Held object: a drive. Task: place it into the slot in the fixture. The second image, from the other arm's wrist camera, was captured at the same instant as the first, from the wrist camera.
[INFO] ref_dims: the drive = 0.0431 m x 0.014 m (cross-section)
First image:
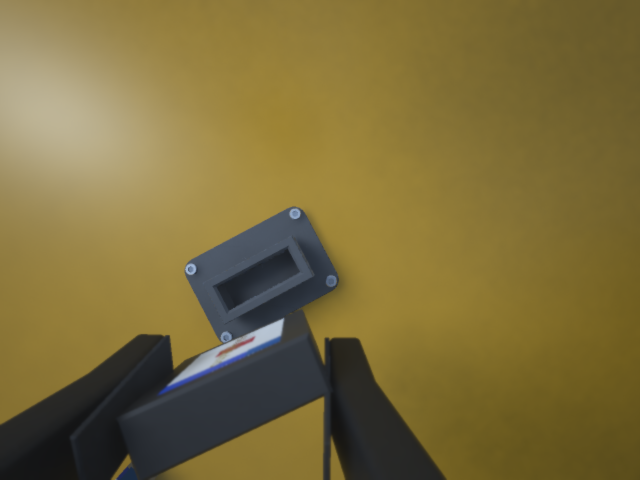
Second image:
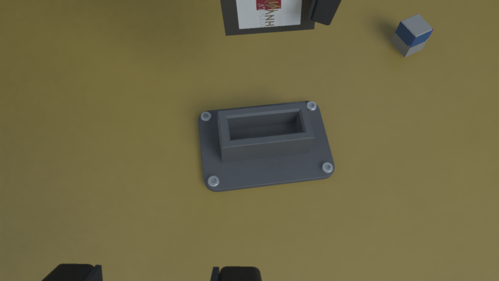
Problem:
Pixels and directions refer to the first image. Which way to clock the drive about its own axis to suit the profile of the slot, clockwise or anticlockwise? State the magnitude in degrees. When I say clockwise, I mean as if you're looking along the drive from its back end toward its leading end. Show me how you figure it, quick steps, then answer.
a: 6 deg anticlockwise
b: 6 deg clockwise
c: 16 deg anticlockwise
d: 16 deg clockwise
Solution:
Across its leading end, its midline runs from (246, 335) to (259, 368)
Matched to the slot, that would run from (244, 336) to (261, 367)
So it's rolled about 6° clockwise
Answer: a

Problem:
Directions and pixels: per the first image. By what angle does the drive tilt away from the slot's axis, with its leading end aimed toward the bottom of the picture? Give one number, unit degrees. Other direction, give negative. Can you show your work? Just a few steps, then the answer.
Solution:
Leading end at (252, 352)
30 mm back along its center line: (238, 381)
If it were straight, that would be at (228, 388)
The difference has a component of 6.7 px toward the top of the picture
At about 3.96 px/mm, that's 6.7 / 3.96 = 1.7 mm
Its back end leans asin(1.7 / 30) = 3° that way, so its leading end points toward the bottom of the picture
Answer: 3

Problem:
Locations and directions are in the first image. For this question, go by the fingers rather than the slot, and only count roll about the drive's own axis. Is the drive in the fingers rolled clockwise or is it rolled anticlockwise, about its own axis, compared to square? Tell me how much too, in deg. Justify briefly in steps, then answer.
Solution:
Across its leading end, its midline runs from (246, 335) to (259, 368)
Square in the fingers, that would run from (253, 334) to (252, 370)
So it's rolled about 23° anticlockwise
Answer: 23 deg anticlockwise

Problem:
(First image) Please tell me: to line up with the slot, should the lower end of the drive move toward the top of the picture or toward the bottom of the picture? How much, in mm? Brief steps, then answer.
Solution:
Leading end at (252, 352), slot at (258, 279)
Gap along the axis ≈ 60.2 mm
Pushed straight in, it lands at (276, 317)
Its miss has a component of 37.3 px toward the bottom of the picture
Scale that way ≈ 1.88 px/mm
Offset = 37.3 / 1.88 = 19.8 mm
Answer: 19.8 mm up

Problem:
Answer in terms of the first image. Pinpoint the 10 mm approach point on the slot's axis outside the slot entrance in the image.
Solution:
(254, 281)

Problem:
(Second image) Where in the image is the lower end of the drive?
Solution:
(268, 23)

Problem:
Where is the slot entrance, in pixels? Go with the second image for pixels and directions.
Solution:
(265, 124)

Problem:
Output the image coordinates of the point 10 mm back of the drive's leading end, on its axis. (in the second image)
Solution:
(268, 8)

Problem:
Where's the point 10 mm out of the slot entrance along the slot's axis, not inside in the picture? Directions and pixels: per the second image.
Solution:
(266, 115)

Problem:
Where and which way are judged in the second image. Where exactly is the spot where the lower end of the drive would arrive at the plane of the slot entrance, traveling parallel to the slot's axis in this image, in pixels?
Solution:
(260, 93)

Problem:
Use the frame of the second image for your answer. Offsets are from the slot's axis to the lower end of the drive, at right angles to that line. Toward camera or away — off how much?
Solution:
21.6 mm away from the camera.

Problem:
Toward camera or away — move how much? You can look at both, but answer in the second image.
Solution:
21.6 mm toward the camera.
